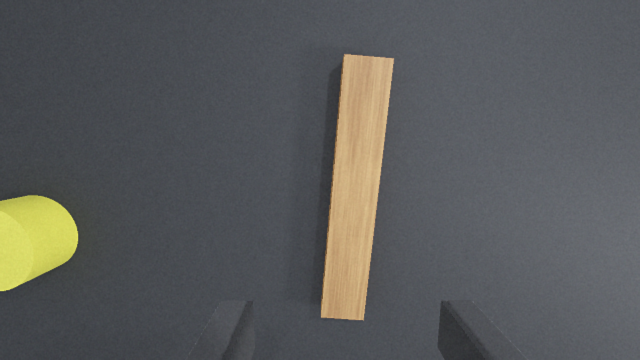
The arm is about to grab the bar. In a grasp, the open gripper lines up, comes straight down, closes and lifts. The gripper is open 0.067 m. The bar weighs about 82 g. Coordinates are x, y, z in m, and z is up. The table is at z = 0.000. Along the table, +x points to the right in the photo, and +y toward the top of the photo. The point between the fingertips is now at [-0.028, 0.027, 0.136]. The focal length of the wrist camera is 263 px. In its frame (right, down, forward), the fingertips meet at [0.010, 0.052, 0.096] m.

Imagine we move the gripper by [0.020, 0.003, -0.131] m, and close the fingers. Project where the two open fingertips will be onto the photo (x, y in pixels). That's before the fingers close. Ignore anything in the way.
[314, 213] and [392, 213]

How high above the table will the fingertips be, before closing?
0.005 m

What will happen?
It's held firmly, and lifts cleanly.

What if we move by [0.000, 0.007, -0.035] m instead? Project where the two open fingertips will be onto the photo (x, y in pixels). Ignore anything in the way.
[270, 261] and [407, 261]

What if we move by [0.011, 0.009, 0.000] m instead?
[284, 300] and [471, 299]
